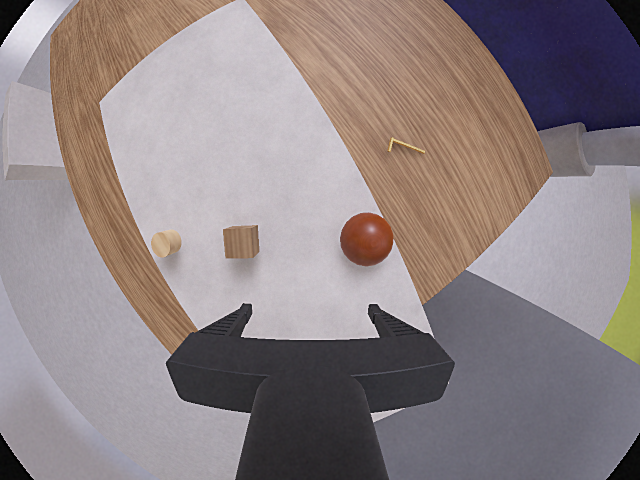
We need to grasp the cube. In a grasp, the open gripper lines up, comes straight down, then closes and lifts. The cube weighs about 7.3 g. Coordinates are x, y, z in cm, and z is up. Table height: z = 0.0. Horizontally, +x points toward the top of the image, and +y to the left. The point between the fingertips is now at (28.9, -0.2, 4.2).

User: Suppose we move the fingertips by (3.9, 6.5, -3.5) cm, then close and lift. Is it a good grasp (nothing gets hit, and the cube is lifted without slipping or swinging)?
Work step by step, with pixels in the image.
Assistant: Open fingertips: (190, 247) and (281, 248)
Their height above the table: 0.7 cm
Way in: clear.
The fingers overlap it by 1.6 cm from their tips.
Width at the pads: 2.3 cm
Once gripped, the pads press on it head-on.
Weight: about 7.3 g
Center of mass: (242, 241), 0.7 cm horizontally from the middle of where it's gripped
The pads can hold that.
Answer: Yes.

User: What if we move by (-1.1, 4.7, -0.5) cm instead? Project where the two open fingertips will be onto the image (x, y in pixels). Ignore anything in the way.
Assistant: (200, 315) and (303, 321)

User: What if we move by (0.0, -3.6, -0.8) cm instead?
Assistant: (301, 305) and (408, 301)

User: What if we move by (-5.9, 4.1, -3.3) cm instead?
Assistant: (226, 345) and (312, 350)

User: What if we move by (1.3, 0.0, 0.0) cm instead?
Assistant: (250, 292) and (369, 293)
